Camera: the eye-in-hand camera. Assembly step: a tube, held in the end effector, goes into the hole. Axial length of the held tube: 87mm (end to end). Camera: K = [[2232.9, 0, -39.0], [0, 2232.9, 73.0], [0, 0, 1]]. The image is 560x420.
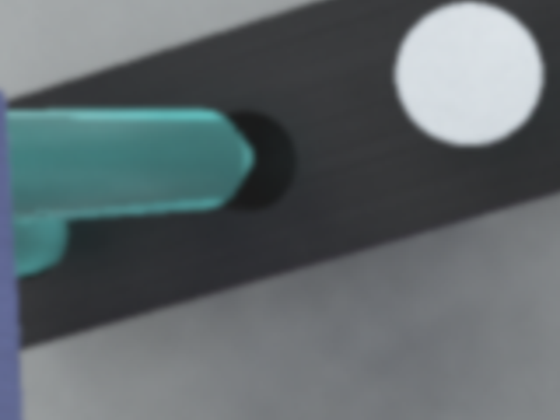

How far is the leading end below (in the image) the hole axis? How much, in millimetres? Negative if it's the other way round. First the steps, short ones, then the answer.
Leading end at [241, 157], hole at [245, 161]
Gap along the axis ≈ 13.5 mm
Pushed straight in, it lands at [259, 156]
Its miss has a component of 4.8 px toward the top of the picture
Scale that way ≈ 10.27 px/mm
Offset = 4.8 / 10.27 = 0.5 mm
Answer: -0.5
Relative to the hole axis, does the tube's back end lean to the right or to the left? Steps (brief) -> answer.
Leading end at [241, 157]
30 mm back along its center line: [66, 164]
If it were straight, that would be at [192, 160]
The difference has a component of 130.3 px to the left
At about 12.4 px/mm, that's 130.3 / 12.4 = 10.5 mm
Its back end leans asin(10.5 / 30) = 20° that way, so its leading end points to the right
Answer: left
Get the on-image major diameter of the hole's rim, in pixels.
102 px
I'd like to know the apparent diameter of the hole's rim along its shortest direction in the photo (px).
101 px
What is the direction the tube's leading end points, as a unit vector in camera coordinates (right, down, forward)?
[0.57, 0.01, 0.82]
